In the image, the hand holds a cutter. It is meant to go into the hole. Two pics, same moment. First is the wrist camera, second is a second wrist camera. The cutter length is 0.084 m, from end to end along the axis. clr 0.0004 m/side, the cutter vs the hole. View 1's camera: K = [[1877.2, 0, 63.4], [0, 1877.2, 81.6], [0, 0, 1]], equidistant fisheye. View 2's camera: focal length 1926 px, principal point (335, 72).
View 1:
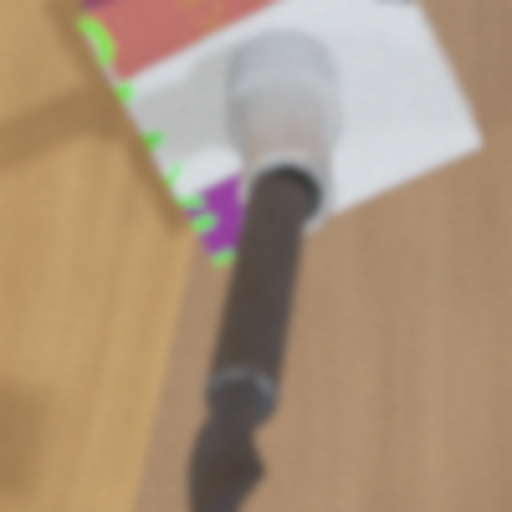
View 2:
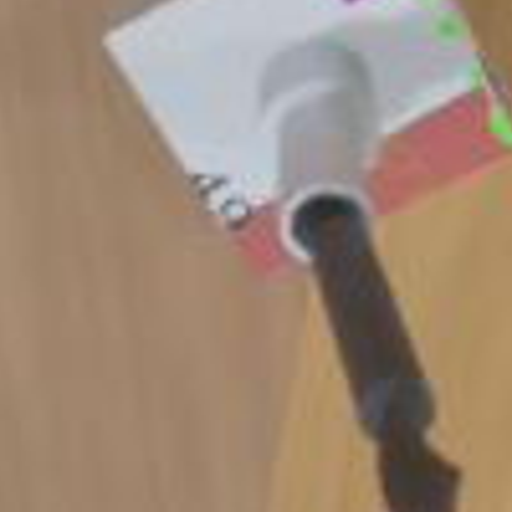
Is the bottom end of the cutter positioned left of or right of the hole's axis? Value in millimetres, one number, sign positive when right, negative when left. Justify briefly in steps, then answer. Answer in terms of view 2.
Leading end at (338, 243), hole at (325, 225)
Gap along the axis ≈ 2.9 mm
Pushed straight in, it lands at (337, 230)
Its miss has a component of 11.5 px right
Scale that way ≈ 9.62 px/mm
Offset = 11.5 / 9.62 = 1.2 mm
=> +1.2
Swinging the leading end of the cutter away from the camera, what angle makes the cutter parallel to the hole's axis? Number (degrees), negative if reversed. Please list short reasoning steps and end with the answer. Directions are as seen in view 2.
If it were straight, the cutter would be seen about 27° from end-on
It's seen about 24° from end-on
Its back end leans 27 - 24 = 3° closer to the camera, so its leading end points farther from the camera
=> -3
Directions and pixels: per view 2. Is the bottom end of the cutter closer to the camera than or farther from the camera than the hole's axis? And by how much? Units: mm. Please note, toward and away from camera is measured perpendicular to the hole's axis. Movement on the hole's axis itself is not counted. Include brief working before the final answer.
View 2: leading end at (338, 243), hole at (325, 225)
View 1: leading end at (277, 201), hole at (288, 196)
Let g be the gap along the axis, d the offset away from view 2's camera, and s the offset to the right in view 2
s ≈ 1.2 mm
In view 2 it looks 2.0 mm out along the axis: 0.45 g + 0.89 d - 0.01 s = 2.0
In view 1 it looks 0.4 mm out along the axis: 0.4 g - 0.92 d - 0.02 s = 0.4
Solving: g = 2.9 mm, d = 0.8 mm
=> Farther, 0.8 mm
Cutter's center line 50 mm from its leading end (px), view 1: (223, 488)
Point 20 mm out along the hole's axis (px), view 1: (292, 280)
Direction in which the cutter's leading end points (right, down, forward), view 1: [0.19, -0.41, 0.89]
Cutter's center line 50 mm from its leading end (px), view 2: (424, 490)
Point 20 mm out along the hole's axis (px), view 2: (332, 321)
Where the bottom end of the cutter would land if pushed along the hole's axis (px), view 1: (277, 190)
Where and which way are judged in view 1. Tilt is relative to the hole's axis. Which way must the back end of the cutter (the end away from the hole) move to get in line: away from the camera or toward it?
Toward it
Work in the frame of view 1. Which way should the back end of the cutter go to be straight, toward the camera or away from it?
Toward the camera, by 4°.
